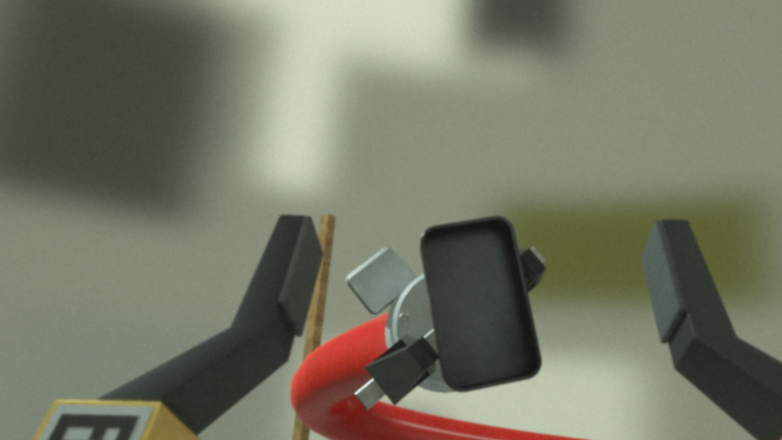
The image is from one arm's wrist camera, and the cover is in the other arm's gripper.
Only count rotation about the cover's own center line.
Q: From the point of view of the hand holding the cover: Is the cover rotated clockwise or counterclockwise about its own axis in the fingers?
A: Counterclockwise

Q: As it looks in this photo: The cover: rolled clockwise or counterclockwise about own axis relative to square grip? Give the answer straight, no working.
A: Clockwise

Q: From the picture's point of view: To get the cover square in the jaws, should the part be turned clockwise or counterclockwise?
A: Counterclockwise

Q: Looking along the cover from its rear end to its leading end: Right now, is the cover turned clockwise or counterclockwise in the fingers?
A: Counterclockwise
